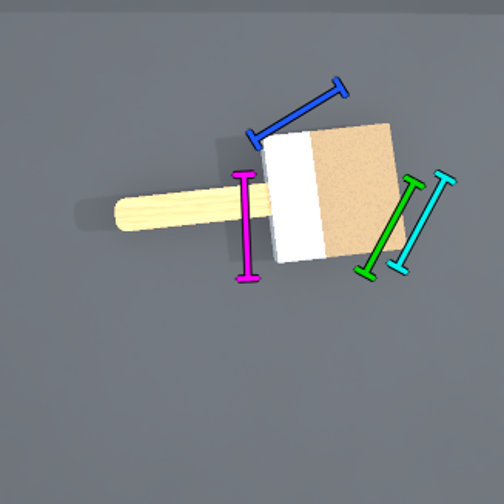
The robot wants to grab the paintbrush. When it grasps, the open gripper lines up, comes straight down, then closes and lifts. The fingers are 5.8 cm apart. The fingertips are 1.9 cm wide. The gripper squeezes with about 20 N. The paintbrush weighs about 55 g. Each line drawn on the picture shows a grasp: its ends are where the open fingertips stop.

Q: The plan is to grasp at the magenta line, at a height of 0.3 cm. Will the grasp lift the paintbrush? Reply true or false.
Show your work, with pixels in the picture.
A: Open fingertips: (243, 174) and (248, 278)
Way in: clear.
The fingers overlap it by 0.9 cm from their tips.
Width at the pads: 2.1 cm
Once gripped, the pads press on it head-on.
Weight: about 55 g
Center of mass: (288, 196), 2.4 cm horizontally from the middle of where it's gripped
The pads can hold that.
Answer: true
